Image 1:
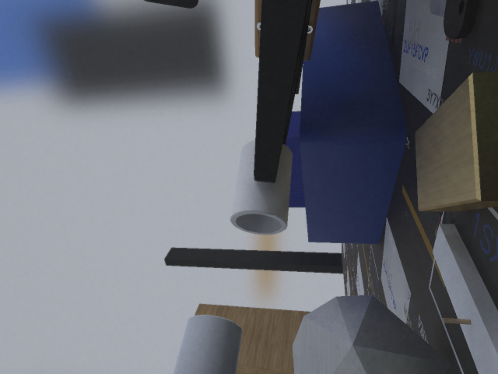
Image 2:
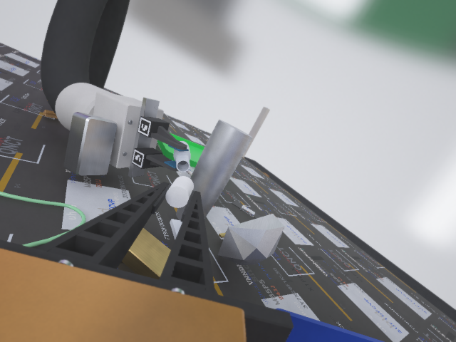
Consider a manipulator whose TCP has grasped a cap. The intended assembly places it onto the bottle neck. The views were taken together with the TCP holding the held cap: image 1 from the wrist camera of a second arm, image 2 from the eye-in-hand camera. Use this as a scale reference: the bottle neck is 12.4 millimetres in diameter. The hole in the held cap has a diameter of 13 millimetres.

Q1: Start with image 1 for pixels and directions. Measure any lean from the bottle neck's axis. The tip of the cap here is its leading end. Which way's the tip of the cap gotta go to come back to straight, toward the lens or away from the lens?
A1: Toward

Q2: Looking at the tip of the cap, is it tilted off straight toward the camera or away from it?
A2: Away

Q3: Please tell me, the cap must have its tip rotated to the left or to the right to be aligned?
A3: To the left.

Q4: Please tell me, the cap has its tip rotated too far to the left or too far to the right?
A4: Too far to the right.

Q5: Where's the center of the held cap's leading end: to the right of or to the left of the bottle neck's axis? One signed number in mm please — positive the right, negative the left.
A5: 6.1

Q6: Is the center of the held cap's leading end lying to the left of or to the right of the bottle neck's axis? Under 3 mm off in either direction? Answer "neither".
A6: Right

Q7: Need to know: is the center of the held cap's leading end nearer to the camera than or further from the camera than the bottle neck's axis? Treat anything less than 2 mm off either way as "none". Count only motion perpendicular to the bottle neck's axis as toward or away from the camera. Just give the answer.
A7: none
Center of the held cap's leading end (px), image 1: (258, 224)
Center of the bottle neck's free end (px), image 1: (214, 326)
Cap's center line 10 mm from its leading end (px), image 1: (262, 192)
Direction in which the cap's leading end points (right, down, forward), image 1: [-0.12, 0.86, -0.49]
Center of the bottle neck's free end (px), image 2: (183, 166)
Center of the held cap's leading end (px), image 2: (183, 185)
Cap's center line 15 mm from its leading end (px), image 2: (179, 192)
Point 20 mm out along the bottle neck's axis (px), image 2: (183, 174)
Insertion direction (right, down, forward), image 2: [-0.21, -0.35, 0.91]
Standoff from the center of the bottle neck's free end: 29.5 mm
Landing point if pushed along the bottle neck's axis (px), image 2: (182, 172)
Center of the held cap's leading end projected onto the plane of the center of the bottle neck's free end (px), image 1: (242, 331)

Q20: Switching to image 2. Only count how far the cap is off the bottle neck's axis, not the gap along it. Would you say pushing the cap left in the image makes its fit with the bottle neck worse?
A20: Yes

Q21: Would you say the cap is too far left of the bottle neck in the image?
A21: Yes

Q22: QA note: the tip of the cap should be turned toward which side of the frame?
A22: Left
